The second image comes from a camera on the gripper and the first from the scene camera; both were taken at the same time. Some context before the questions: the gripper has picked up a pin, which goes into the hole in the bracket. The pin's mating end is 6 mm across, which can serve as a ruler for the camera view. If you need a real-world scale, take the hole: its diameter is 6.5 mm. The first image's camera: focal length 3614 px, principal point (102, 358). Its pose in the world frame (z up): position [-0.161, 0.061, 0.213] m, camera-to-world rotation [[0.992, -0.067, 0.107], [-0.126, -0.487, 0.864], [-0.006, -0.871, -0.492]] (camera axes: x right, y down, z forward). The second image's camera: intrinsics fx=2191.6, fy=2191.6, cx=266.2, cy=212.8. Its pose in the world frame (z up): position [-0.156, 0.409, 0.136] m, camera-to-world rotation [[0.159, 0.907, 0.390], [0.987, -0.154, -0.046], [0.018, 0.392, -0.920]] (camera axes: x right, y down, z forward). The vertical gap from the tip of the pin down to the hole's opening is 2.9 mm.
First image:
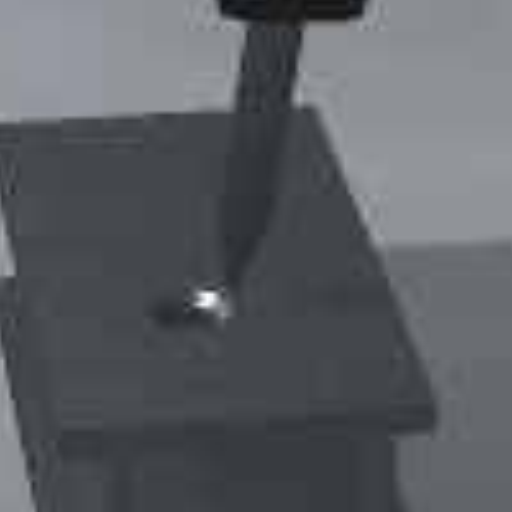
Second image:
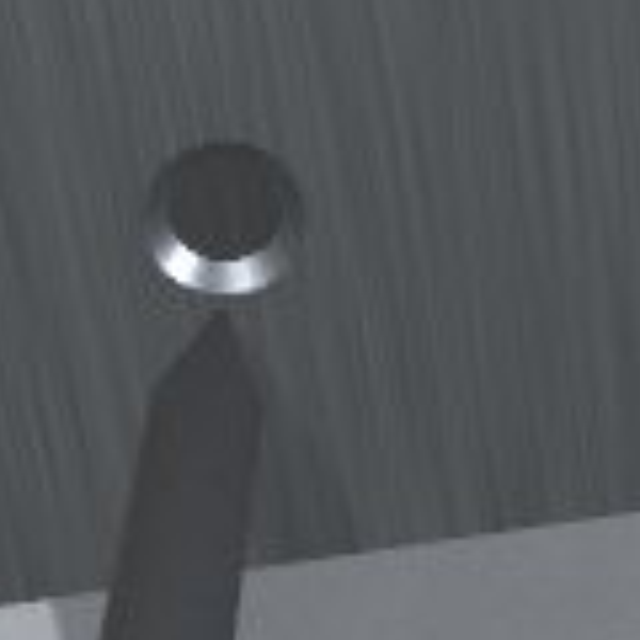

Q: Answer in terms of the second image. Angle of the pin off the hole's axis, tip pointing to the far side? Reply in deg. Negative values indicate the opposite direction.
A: -7.5
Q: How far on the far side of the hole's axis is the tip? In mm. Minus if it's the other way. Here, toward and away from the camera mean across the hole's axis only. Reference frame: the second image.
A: 4.6
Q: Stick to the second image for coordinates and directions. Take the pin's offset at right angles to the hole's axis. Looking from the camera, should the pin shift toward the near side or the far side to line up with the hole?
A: Near side
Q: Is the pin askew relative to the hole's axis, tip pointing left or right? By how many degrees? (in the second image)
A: 5.2° right
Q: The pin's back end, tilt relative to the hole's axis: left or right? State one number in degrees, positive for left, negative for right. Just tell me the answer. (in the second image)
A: 5.2
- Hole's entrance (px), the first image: (188, 309)
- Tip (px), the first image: (231, 287)
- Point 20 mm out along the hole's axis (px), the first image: (189, 142)
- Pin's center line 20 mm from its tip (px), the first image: (258, 129)
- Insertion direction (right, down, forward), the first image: [0.01, 0.87, 0.49]
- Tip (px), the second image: (221, 316)
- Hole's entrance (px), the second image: (224, 218)
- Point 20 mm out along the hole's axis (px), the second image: (225, 386)
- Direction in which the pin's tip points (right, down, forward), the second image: [0.07, -0.51, 0.86]
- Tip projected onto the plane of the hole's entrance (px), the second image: (221, 293)
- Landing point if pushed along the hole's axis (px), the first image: (231, 310)
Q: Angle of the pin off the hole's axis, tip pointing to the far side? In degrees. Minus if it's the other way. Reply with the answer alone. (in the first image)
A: 5.3
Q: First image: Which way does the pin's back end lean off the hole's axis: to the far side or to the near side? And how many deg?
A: 5.3° to the near side
